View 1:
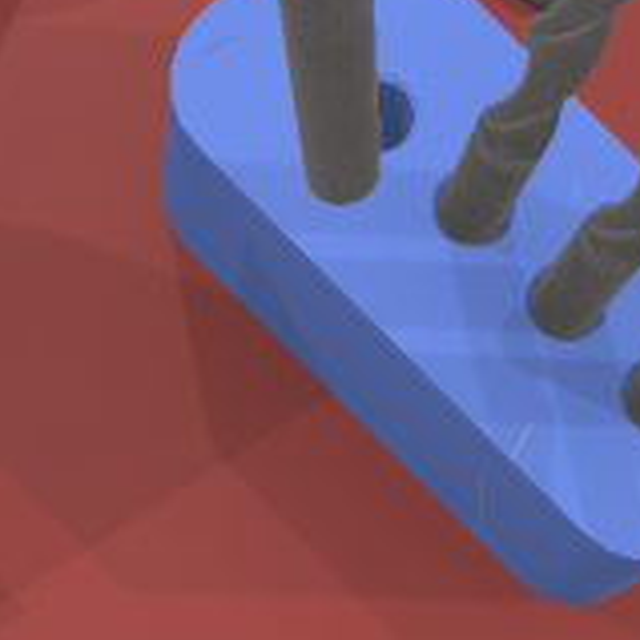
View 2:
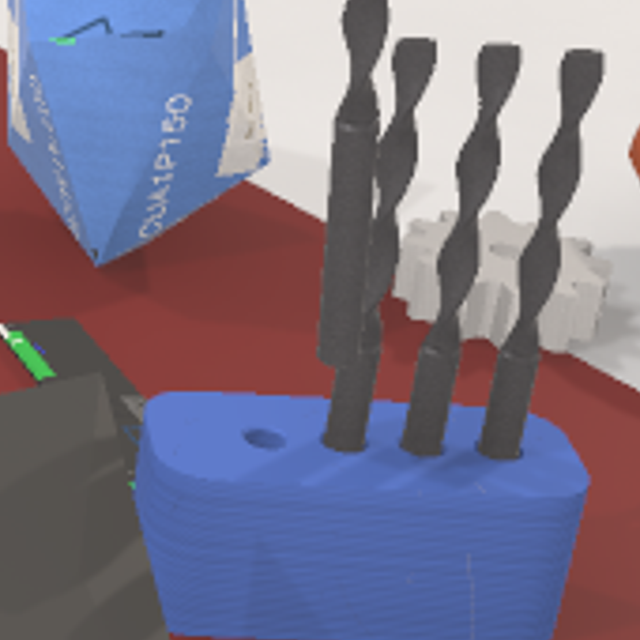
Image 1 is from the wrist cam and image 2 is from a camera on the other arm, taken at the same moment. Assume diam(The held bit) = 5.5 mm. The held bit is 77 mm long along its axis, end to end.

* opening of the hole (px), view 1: (379, 113)
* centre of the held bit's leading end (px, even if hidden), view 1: (342, 170)
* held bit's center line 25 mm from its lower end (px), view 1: (327, 9)
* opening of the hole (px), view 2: (265, 436)
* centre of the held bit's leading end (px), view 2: (338, 358)
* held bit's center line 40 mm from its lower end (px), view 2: (360, 77)
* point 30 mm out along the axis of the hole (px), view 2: (299, 236)
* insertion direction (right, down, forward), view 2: [-0.09, 0.90, 0.42]
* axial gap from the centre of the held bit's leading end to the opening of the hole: 18.5 mm
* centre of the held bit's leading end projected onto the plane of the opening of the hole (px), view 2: (315, 483)
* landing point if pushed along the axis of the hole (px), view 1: (315, 254)
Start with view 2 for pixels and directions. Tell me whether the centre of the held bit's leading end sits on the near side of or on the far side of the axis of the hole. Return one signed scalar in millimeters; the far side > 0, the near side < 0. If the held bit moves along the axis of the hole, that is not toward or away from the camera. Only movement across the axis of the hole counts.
-10.3
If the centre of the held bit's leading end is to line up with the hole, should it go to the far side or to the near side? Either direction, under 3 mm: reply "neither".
far side
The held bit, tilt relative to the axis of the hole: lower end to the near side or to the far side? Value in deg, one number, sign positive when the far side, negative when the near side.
8
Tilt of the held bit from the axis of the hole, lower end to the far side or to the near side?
far side
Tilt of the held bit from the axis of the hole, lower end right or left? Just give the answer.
right
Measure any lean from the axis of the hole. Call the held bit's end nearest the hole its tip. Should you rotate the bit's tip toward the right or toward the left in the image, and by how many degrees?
Toward the left, 5°
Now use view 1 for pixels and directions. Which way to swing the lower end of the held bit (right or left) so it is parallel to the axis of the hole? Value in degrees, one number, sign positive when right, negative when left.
-9
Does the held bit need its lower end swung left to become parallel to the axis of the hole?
yes
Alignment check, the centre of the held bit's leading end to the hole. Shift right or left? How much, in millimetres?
right, 1.3 mm
